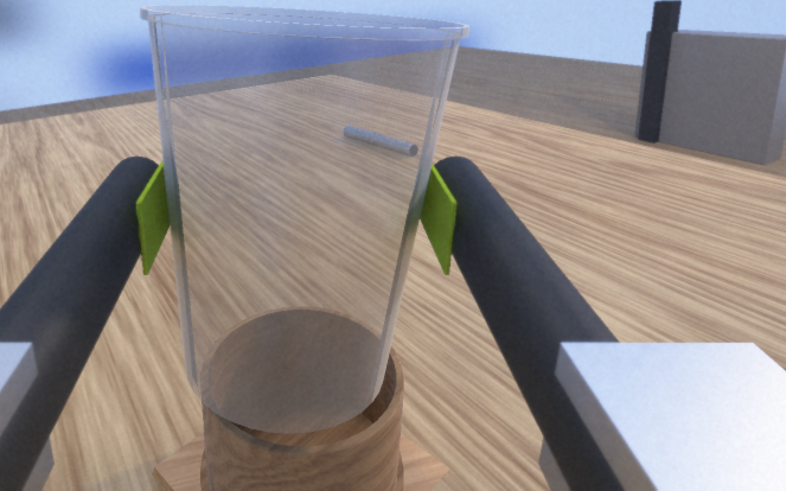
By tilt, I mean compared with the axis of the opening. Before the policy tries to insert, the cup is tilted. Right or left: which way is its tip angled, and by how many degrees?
Left, 3 degrees
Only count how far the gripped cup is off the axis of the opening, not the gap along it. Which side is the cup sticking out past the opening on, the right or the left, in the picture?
left
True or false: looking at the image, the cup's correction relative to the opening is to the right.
True
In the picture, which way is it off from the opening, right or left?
left
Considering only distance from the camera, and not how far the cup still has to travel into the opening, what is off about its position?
It is too close to the camera
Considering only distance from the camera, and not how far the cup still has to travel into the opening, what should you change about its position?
Move it farther from the camera
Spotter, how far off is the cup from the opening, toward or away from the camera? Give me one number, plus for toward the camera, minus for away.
+14 mm
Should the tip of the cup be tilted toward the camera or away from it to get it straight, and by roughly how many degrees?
Away from the camera, 4°
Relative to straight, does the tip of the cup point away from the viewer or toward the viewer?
toward
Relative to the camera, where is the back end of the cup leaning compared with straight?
Away from the camera
